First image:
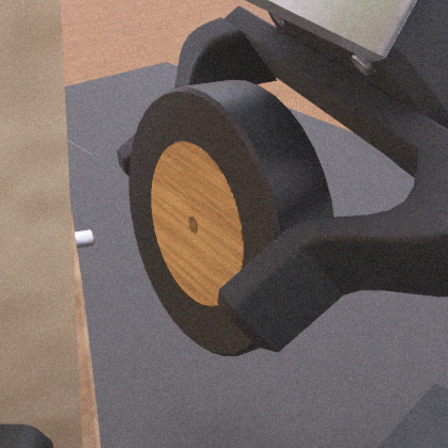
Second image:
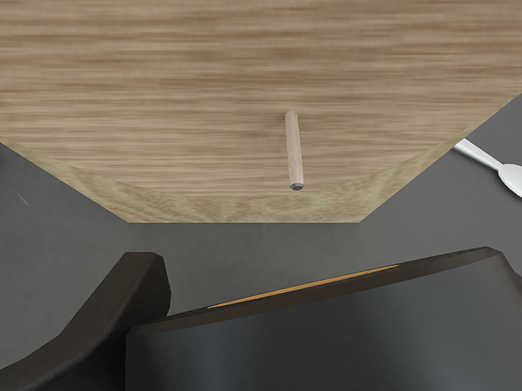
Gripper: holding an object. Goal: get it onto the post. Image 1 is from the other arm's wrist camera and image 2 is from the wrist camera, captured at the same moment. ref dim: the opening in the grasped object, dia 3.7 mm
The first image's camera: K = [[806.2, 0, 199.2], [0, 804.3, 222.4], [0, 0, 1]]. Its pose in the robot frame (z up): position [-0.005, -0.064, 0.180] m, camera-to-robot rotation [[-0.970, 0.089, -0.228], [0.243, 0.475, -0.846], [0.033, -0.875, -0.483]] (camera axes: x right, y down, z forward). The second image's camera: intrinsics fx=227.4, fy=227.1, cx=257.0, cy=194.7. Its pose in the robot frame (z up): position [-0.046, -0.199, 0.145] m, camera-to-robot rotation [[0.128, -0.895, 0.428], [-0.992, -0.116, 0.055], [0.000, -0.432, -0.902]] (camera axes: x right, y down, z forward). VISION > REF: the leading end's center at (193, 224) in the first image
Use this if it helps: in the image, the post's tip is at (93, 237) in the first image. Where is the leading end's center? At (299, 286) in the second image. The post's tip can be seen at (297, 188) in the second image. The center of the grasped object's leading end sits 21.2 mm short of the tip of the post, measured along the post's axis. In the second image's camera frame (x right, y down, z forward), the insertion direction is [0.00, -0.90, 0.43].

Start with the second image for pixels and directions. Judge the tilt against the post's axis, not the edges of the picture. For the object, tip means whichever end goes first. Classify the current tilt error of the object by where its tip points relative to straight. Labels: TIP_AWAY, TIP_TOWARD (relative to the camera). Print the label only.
TIP_TOWARD

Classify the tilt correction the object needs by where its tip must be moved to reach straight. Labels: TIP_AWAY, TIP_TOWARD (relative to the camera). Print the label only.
TIP_AWAY

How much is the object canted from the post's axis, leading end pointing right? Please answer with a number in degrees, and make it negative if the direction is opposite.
-11.1

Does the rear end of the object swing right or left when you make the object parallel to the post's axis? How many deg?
left, 11.1°
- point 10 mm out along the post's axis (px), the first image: (140, 230)
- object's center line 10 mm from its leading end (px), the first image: (231, 215)
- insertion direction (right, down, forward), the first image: [-0.93, 0.15, -0.33]
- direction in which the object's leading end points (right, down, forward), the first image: [-0.83, 0.20, -0.51]
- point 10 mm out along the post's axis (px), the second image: (300, 230)
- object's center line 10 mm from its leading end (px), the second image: (315, 346)
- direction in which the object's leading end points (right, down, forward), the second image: [-0.20, -0.90, 0.38]
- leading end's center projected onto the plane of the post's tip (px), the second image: (292, 188)
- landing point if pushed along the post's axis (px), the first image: (94, 240)
